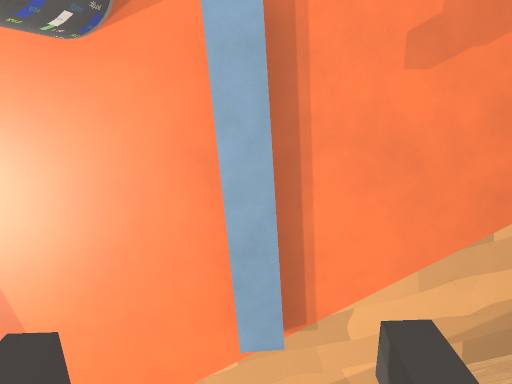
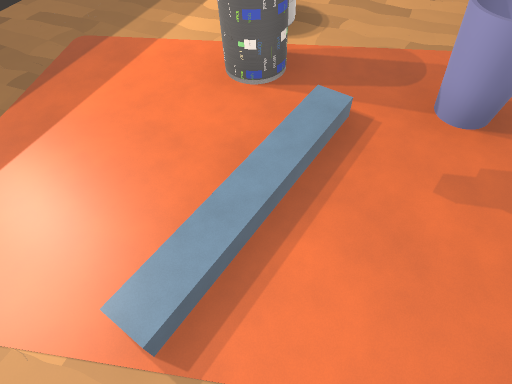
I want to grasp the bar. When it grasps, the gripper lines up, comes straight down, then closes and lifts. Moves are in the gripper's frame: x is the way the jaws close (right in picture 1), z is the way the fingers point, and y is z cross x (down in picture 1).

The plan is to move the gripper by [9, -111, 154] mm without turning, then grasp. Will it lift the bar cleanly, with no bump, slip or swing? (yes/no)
yes

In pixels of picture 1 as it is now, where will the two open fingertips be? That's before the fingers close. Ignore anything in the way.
[172, 14] and [317, 10]

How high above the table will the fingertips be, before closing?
5 mm
